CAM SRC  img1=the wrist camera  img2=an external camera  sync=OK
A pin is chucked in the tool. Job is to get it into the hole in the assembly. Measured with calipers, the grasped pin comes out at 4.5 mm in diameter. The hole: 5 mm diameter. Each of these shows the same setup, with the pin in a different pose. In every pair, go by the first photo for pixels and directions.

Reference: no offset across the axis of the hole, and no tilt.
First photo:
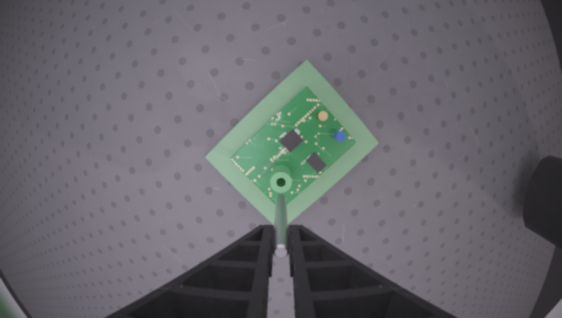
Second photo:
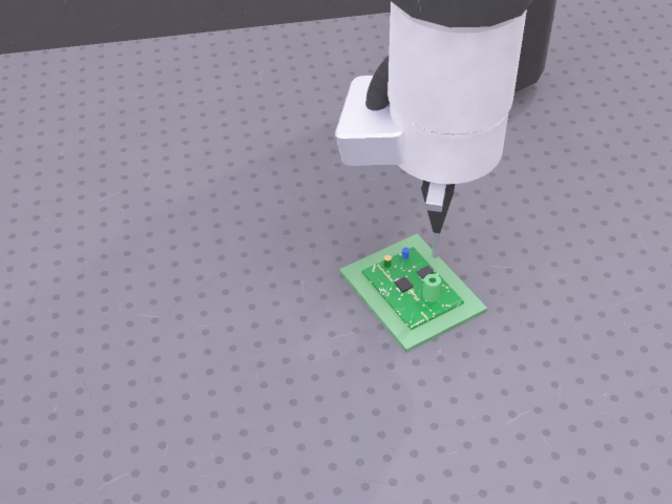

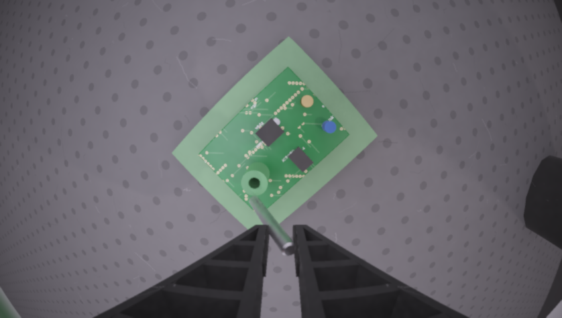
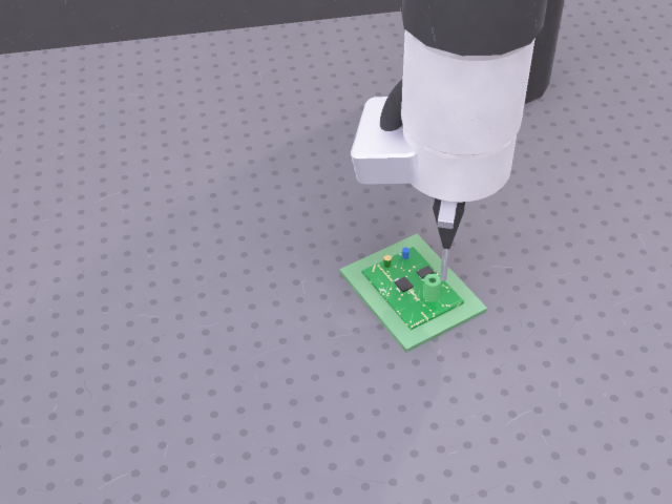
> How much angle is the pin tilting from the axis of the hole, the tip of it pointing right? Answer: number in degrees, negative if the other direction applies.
-18

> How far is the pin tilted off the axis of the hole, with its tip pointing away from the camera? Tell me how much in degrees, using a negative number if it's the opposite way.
7
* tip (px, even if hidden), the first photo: (253, 200)

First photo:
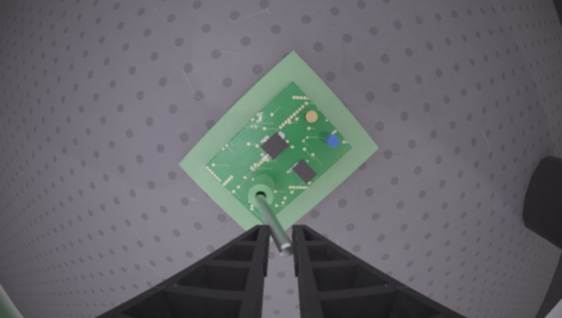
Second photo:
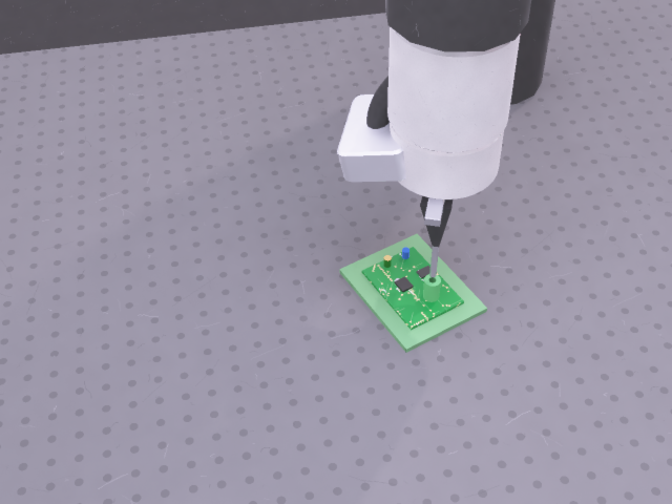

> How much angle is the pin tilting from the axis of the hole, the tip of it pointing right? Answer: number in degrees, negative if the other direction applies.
-15

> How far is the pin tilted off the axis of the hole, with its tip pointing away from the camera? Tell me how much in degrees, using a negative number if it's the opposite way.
4
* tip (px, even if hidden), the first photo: (259, 199)

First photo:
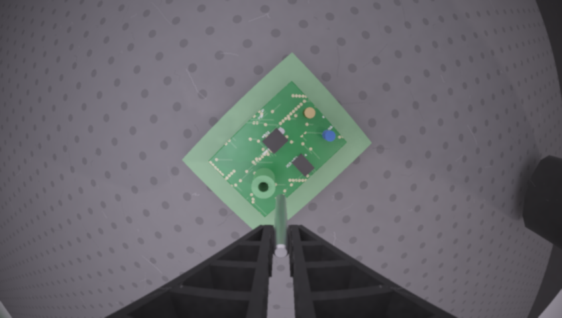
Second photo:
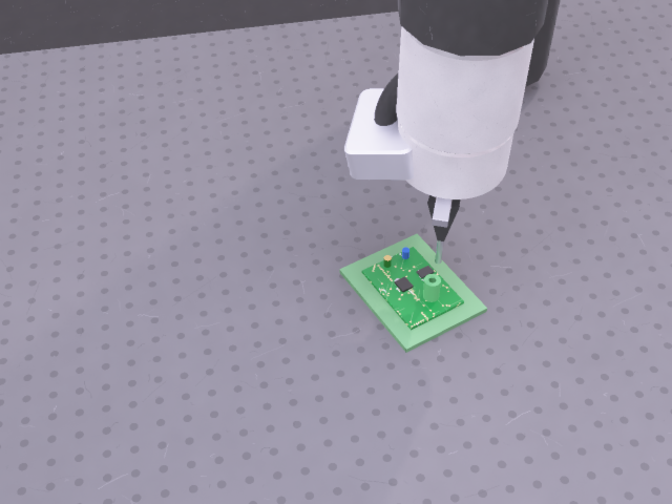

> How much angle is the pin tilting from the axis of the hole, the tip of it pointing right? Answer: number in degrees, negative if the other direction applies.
2

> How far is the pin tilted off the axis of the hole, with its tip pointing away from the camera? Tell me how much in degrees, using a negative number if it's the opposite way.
-1
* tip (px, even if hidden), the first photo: (280, 198)

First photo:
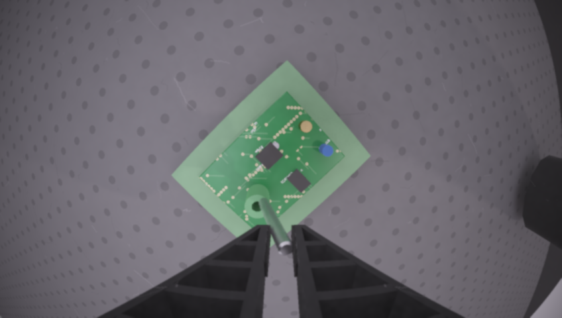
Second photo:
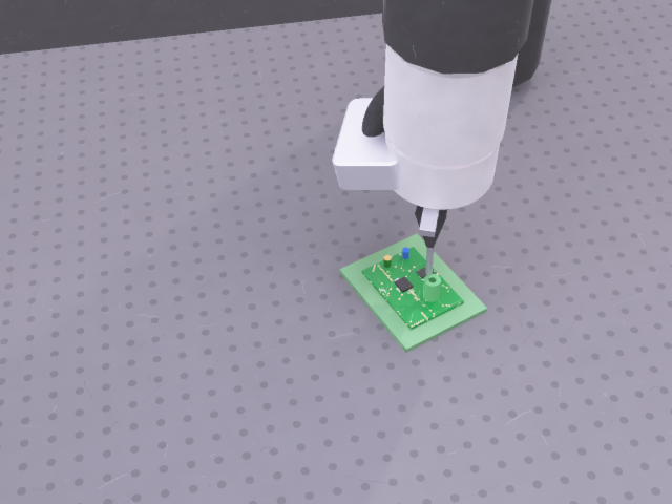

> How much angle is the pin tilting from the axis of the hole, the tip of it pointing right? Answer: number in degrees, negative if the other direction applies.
-8

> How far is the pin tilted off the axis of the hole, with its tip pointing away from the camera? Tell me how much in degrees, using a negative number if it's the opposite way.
3
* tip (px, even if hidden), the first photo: (263, 202)

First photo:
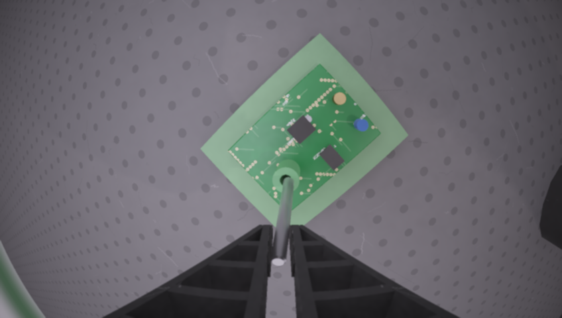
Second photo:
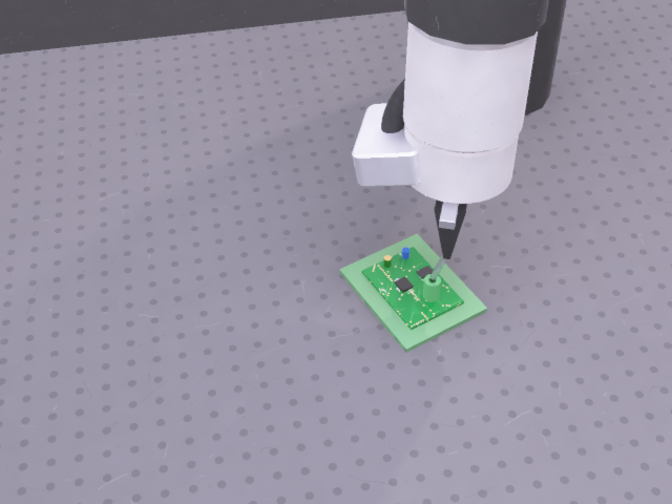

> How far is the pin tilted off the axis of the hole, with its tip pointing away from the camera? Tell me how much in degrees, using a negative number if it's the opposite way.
-16
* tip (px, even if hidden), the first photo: (288, 181)
